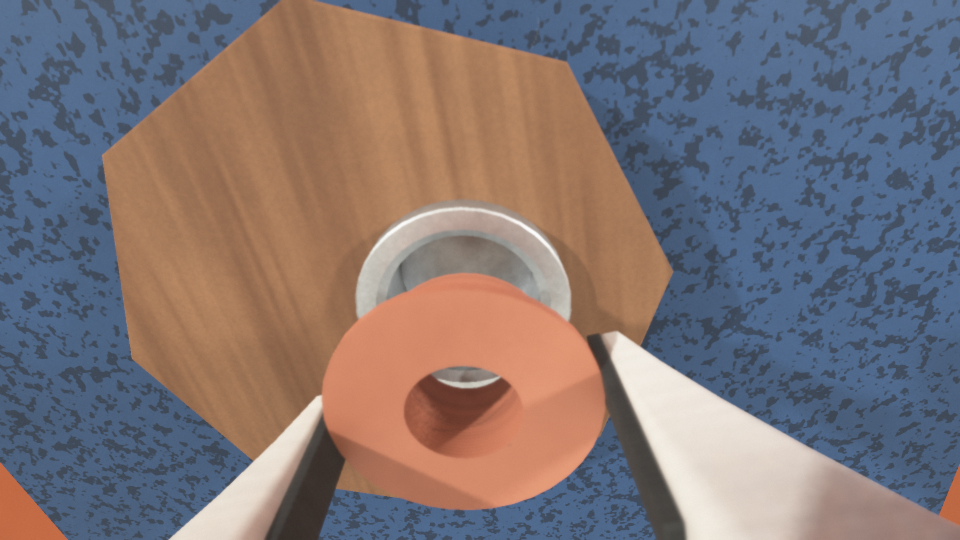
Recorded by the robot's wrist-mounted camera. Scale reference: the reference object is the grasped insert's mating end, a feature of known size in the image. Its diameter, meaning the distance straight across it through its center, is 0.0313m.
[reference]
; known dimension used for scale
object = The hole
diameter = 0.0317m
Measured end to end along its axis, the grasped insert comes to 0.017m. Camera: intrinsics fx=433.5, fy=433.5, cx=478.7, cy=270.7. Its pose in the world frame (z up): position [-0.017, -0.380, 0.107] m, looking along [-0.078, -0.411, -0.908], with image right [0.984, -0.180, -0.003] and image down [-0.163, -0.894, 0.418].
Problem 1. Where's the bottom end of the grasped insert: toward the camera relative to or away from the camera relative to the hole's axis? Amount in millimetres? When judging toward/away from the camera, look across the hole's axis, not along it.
Away, 3 mm
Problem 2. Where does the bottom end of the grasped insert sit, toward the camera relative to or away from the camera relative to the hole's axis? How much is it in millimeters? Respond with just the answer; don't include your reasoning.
Away, 3 mm
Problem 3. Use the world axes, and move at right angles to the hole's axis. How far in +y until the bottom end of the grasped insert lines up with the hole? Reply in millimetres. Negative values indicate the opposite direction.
3
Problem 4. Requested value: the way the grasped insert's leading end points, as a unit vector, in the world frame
[0.00, 0.00, -1.00]
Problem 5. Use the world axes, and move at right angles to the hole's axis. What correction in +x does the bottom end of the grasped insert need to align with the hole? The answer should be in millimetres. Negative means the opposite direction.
0
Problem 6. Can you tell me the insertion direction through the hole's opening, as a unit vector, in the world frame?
[0.00, 0.00, -1.00]
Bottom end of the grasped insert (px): (466,349)
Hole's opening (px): (463,312)
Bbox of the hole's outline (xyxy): [385, 238, 542, 375]
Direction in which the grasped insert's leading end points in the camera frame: [0.00, -0.42, 0.91]
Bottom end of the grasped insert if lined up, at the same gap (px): (461,337)
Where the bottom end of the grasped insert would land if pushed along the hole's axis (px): (468,323)
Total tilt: 0°
